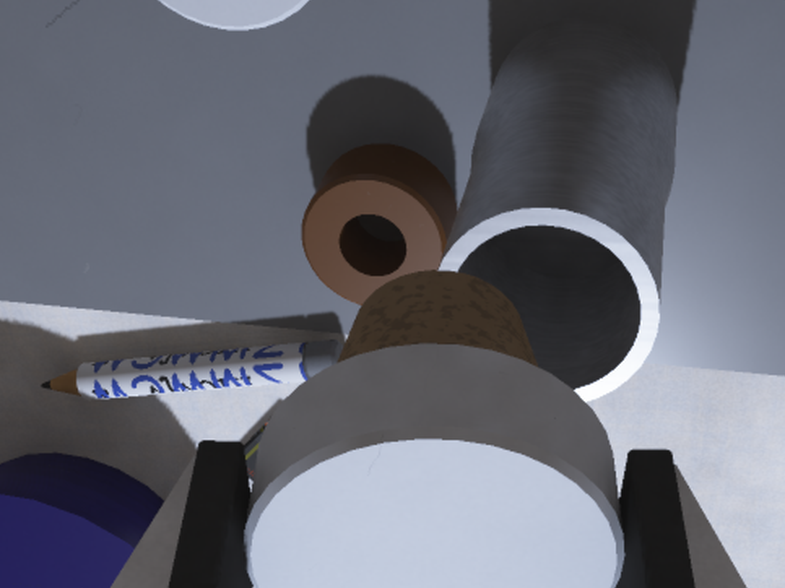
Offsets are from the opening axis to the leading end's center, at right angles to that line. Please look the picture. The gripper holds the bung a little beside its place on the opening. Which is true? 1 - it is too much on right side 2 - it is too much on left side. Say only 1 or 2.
2
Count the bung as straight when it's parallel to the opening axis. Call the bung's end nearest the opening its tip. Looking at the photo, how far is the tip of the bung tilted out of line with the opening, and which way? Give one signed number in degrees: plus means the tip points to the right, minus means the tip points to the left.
-10°
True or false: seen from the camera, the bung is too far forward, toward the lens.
True
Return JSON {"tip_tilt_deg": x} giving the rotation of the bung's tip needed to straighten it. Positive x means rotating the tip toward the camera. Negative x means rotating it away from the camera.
{"tip_tilt_deg": -6}
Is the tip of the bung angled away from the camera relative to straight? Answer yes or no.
no
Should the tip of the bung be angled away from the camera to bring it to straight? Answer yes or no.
yes
